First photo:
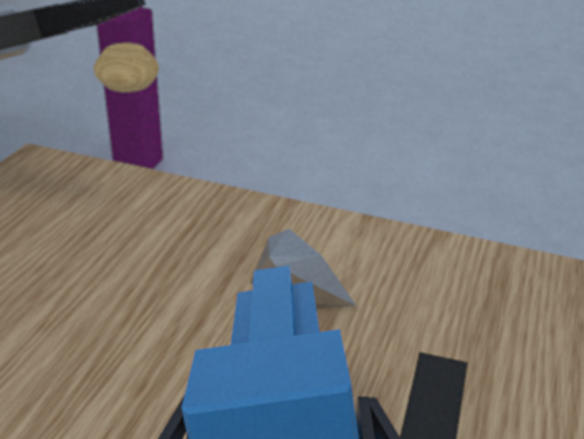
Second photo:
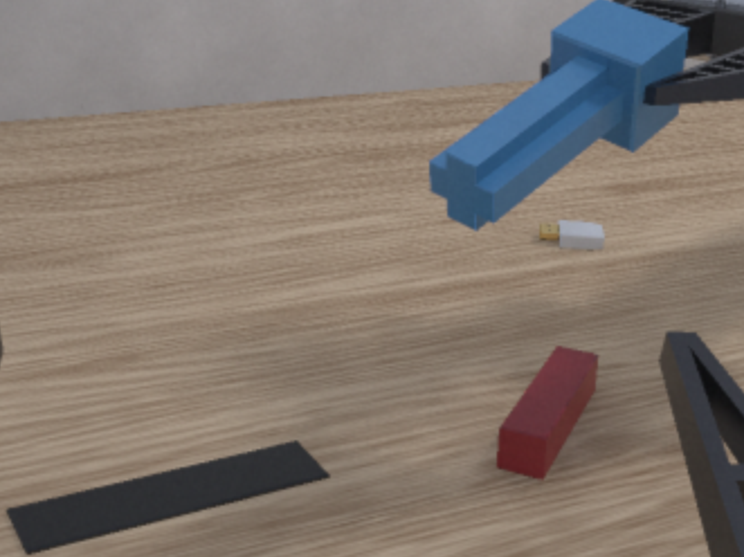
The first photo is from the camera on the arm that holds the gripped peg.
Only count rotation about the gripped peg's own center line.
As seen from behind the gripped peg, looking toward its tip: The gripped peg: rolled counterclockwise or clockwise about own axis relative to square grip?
Counterclockwise

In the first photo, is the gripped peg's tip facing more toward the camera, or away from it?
Away

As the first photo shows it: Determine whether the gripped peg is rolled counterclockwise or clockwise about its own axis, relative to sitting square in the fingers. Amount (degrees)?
10 deg counterclockwise

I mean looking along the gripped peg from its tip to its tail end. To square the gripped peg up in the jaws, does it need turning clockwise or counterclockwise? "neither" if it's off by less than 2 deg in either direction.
Counterclockwise

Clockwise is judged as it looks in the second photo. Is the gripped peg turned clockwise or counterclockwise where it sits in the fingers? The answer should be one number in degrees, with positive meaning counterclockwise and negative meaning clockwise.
-10
